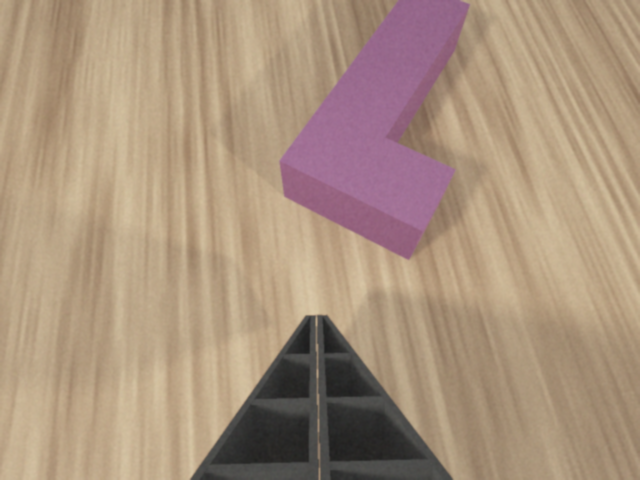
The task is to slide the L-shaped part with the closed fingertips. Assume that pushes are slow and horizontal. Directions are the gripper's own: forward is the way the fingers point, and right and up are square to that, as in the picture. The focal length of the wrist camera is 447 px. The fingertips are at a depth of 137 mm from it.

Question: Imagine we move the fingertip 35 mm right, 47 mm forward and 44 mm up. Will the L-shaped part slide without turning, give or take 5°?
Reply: No.

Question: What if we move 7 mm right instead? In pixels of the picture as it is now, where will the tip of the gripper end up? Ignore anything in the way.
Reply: [339, 337]

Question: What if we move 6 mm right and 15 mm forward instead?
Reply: [335, 311]

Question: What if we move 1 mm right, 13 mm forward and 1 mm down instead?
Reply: [319, 318]

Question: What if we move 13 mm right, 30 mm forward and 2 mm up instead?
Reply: [350, 286]

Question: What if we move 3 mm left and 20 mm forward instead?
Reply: [308, 305]
